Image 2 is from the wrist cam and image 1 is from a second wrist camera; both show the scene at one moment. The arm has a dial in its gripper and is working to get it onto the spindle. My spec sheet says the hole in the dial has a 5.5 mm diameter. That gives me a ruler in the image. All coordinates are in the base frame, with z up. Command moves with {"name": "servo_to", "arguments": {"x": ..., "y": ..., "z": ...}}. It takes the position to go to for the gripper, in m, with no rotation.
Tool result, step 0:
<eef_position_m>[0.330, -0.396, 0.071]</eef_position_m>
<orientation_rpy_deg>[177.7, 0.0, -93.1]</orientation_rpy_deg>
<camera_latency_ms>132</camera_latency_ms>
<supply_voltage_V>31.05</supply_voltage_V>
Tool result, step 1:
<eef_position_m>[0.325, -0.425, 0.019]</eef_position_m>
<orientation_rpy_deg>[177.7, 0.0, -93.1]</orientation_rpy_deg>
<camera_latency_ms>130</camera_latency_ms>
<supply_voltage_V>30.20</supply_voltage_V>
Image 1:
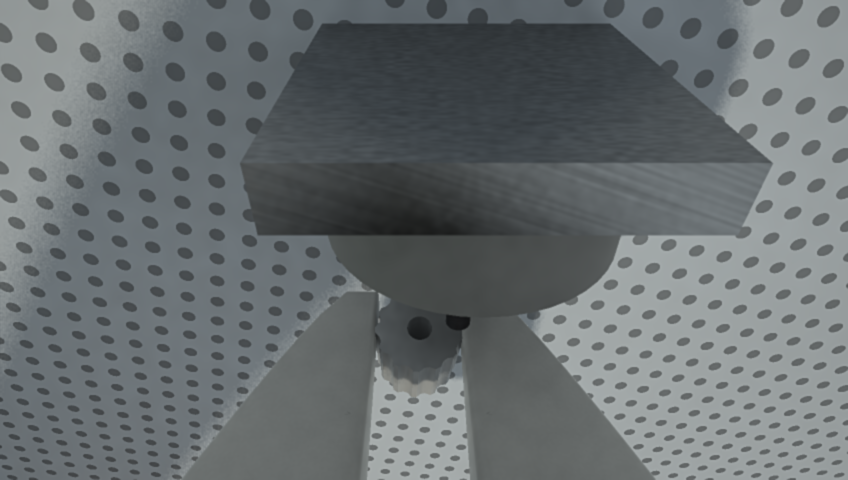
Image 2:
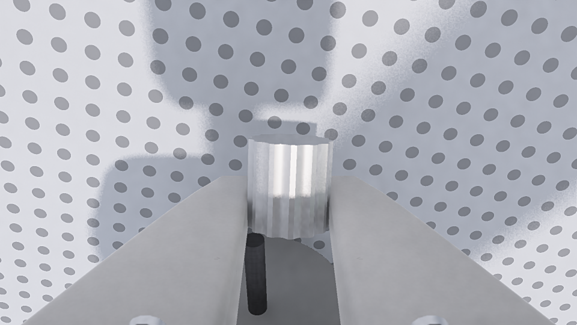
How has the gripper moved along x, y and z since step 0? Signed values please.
[-0.005, -0.029, -0.052]
